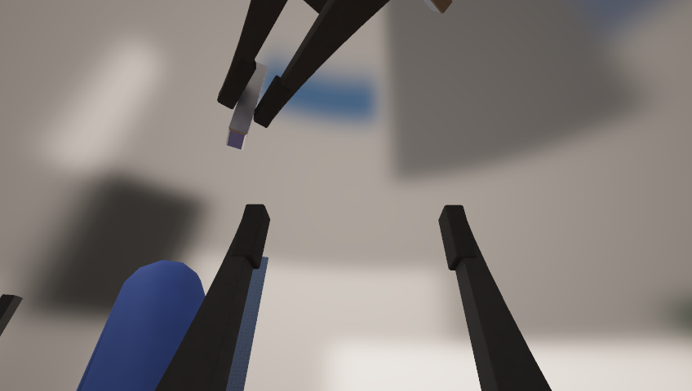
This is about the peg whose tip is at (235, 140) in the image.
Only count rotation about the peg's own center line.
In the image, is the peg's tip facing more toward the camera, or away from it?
Toward
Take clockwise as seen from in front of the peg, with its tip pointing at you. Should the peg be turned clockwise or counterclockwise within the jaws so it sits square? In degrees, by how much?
Clockwise, 15 degrees
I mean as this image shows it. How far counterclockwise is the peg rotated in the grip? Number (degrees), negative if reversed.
15
